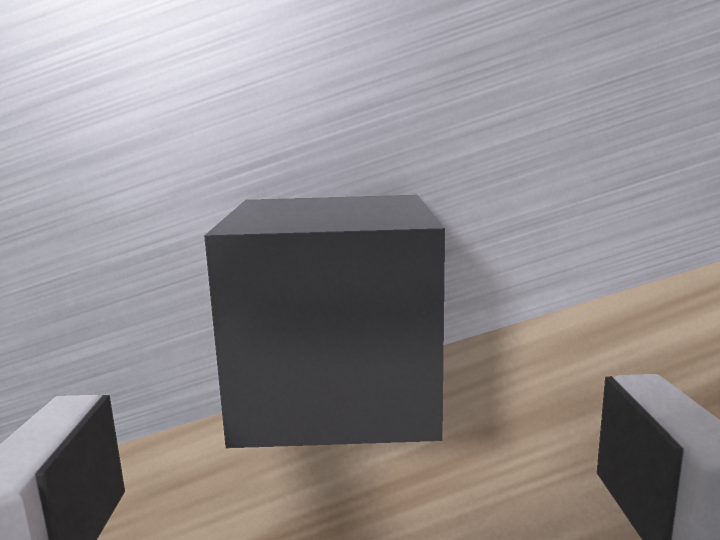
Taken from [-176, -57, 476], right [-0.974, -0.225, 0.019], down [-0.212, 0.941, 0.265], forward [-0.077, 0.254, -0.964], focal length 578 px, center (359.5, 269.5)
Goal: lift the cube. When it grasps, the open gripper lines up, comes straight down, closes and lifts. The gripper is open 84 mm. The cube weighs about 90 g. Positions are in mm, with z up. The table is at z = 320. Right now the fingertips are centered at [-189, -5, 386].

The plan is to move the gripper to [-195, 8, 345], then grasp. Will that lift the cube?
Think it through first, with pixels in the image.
Open fingertips: [196, 399] and [533, 387]
Their height above the table: 25 mm
Way in: clear.
The fingers overlap it by 21 mm from their tips.
Width at the pads: 46 mm
Once gripped, the pads press on it head-on.
Weight: about 90 g
Center of mass: [332, 306], 21 mm horizontally from the middle of where it's gripped
The pads can hold that.
Answer: Yes

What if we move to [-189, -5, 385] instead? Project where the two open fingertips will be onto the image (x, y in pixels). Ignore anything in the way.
[121, 439] and [596, 421]
